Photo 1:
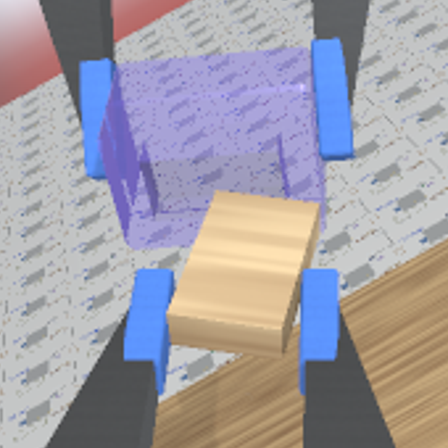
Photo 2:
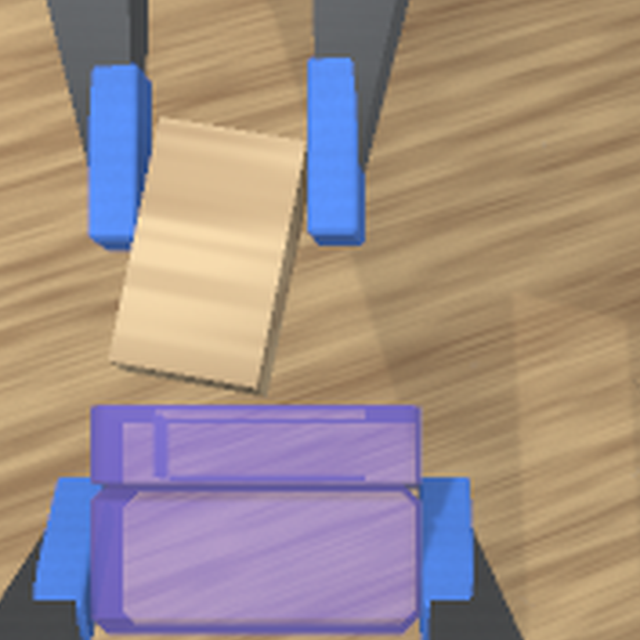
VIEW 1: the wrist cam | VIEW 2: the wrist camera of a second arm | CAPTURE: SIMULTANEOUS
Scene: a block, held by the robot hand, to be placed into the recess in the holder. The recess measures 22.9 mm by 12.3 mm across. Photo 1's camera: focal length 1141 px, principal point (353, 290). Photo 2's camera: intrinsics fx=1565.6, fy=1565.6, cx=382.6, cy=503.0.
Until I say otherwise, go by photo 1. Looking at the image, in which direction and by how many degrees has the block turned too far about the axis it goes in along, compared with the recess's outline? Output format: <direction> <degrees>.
clockwise 6
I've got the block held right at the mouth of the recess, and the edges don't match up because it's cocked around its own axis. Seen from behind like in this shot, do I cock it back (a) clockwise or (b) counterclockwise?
b
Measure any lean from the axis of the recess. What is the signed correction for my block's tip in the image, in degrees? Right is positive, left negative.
-10°
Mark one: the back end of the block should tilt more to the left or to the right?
right
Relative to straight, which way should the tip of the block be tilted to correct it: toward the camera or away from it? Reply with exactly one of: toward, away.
away
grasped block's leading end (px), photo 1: (268, 212)
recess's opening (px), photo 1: (214, 186)
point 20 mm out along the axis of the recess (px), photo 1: (205, 264)
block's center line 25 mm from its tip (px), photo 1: (231, 319)
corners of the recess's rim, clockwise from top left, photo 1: (139, 162), (277, 150), (287, 210), (154, 221)
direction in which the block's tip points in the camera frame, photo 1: [0.17, -0.70, 0.70]
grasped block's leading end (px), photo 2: (188, 379)
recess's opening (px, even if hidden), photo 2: (263, 415)
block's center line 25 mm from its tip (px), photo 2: (232, 168)
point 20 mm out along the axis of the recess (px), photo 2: (263, 238)
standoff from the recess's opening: 4.4 mm
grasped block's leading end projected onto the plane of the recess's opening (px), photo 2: (188, 417)
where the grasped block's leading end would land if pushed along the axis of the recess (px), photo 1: (269, 196)
